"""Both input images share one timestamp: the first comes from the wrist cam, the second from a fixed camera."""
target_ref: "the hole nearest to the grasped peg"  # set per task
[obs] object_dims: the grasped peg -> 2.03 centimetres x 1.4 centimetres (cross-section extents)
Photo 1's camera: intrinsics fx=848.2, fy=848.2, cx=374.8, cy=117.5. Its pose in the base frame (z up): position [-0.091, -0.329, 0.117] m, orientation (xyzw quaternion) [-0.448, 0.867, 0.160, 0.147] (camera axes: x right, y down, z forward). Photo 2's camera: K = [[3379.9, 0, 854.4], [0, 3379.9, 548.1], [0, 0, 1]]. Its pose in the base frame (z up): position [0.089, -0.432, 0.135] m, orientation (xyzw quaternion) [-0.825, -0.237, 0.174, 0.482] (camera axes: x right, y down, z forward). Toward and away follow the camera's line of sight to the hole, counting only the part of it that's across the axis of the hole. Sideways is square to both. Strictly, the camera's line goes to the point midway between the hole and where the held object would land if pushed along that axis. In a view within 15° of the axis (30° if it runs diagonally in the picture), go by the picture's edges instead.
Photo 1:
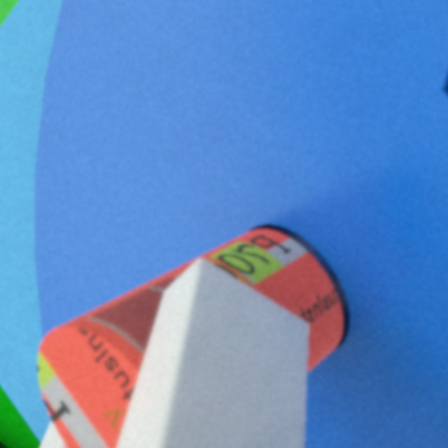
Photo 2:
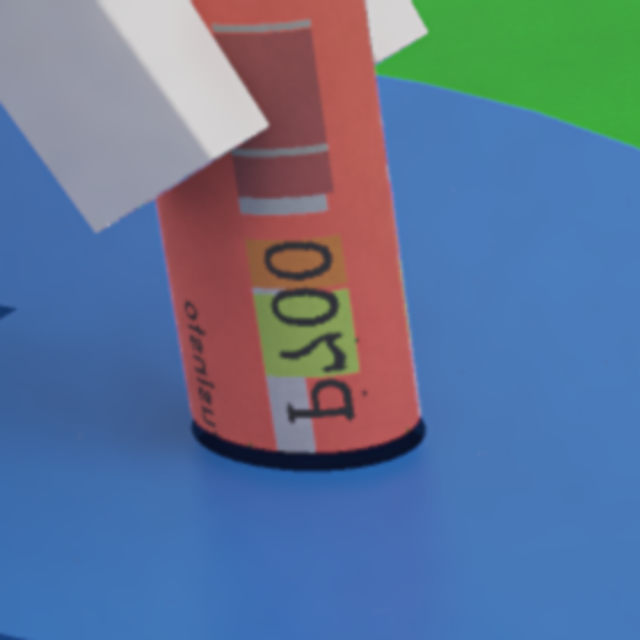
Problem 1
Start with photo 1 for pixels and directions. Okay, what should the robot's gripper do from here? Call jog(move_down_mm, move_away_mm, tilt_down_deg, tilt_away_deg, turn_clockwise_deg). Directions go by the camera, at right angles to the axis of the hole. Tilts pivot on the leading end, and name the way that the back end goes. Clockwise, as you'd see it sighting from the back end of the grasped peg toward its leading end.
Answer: jog(0.0, 0.0, 0, 0, 0)

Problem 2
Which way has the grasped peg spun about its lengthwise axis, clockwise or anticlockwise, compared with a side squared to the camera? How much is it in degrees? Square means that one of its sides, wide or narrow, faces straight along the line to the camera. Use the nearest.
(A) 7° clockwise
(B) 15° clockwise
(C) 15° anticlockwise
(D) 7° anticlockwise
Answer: D
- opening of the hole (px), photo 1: (292, 288)
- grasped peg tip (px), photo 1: (287, 292)
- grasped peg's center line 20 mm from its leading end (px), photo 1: (204, 348)
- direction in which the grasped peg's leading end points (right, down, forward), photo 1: [0.40, -0.14, 0.91]
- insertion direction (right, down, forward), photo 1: [0.40, -0.15, 0.91]
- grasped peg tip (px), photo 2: (305, 409)
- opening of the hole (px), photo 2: (308, 427)
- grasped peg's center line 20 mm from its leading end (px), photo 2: (270, 179)
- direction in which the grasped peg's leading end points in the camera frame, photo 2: [0.06, 0.88, 0.48]
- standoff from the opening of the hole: 1.6 mm
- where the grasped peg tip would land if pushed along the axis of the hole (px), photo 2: (307, 428)
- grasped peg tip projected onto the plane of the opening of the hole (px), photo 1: (293, 288)
